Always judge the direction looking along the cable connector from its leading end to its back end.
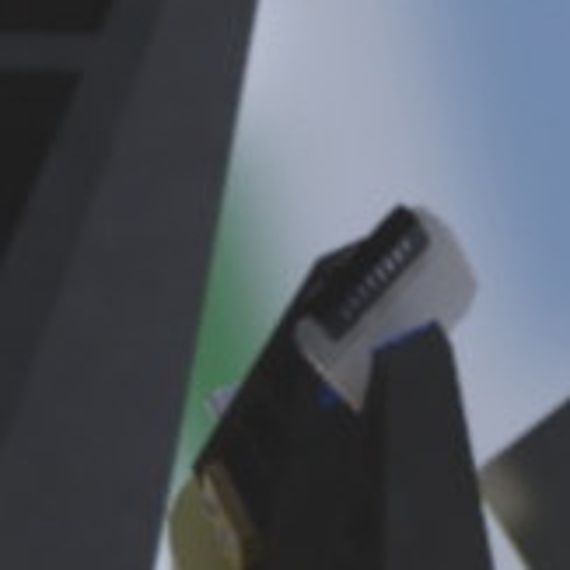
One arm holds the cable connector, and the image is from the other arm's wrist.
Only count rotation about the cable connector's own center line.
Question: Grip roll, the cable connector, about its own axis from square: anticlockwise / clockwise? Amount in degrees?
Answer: 14° anticlockwise
